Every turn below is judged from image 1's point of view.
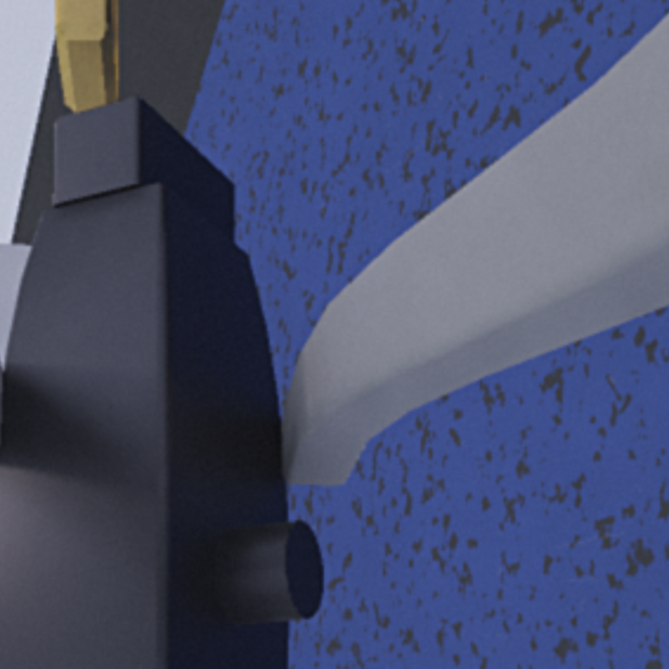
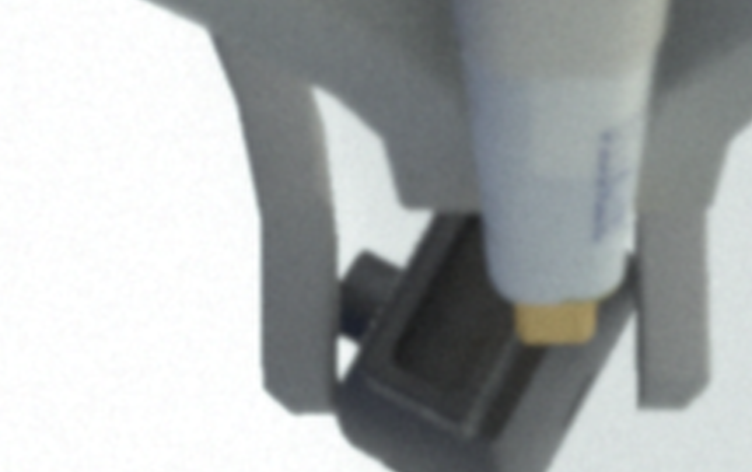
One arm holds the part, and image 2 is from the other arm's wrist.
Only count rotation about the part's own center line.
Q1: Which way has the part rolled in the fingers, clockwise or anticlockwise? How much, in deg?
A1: anticlockwise, 29.4°

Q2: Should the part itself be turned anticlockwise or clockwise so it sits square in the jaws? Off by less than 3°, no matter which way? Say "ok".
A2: clockwise
